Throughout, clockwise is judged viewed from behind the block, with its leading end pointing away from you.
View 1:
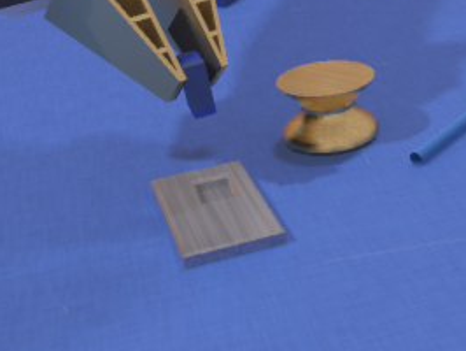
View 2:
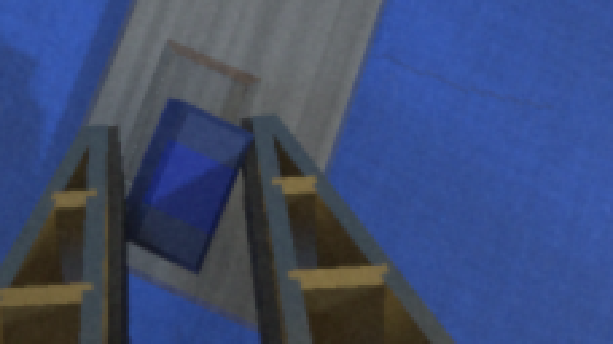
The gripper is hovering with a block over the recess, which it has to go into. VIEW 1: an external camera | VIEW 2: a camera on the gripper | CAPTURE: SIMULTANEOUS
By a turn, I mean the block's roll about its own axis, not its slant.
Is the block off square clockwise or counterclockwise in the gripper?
Clockwise

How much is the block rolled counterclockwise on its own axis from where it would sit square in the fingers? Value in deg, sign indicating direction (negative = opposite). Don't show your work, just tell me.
-28
